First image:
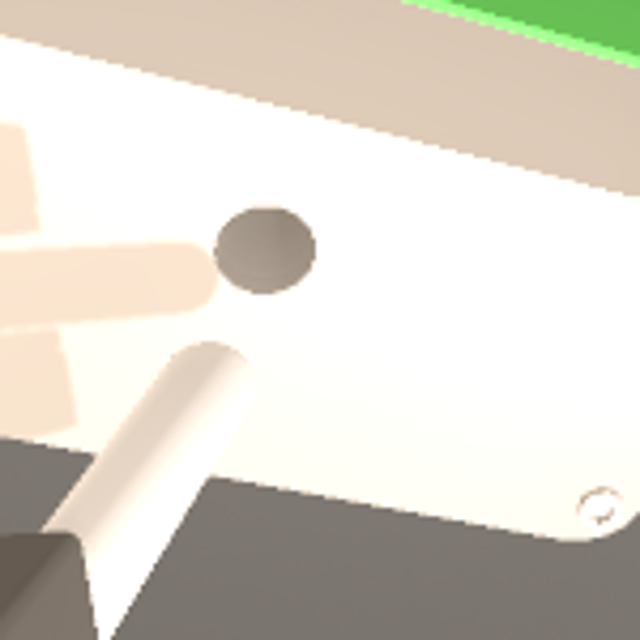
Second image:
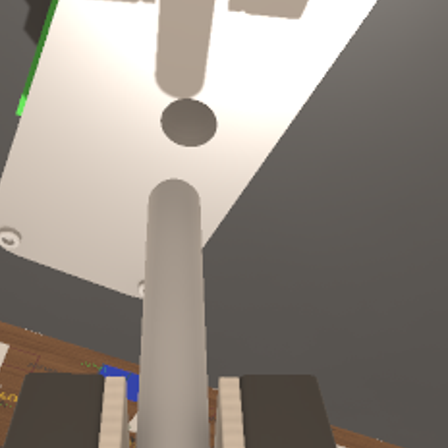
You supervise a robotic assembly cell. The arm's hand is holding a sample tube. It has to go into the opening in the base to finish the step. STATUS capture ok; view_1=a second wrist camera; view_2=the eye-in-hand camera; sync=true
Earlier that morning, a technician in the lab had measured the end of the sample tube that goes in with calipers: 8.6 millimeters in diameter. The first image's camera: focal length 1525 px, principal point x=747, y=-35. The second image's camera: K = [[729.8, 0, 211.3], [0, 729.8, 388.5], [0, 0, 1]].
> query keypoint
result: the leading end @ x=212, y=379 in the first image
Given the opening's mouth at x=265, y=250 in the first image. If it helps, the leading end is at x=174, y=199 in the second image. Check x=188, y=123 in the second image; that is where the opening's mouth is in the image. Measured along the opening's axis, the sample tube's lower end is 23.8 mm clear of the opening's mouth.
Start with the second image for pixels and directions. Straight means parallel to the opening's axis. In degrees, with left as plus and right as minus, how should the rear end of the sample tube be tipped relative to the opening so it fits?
+4°
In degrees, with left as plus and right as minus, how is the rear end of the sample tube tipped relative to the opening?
-4°
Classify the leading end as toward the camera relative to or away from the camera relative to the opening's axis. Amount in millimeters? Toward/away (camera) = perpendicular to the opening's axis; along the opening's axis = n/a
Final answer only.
toward, 2.8 mm
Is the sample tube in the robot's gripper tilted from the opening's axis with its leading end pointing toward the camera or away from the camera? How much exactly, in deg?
away, 11°
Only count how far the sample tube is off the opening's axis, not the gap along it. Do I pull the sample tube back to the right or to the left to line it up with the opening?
right
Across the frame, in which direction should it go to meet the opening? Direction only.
right
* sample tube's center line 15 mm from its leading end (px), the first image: x=154, y=466
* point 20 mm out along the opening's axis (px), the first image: x=247, y=347
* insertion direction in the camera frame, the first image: [-0.21, -0.29, 0.93]
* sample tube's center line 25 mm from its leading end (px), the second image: x=173, y=293
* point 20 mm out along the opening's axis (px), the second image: x=179, y=197
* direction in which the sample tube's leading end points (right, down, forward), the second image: [-0.03, -0.72, 0.69]
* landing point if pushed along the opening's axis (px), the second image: x=185, y=110
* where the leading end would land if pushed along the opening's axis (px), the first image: x=239, y=259
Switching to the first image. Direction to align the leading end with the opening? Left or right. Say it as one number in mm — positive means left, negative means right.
-2.5
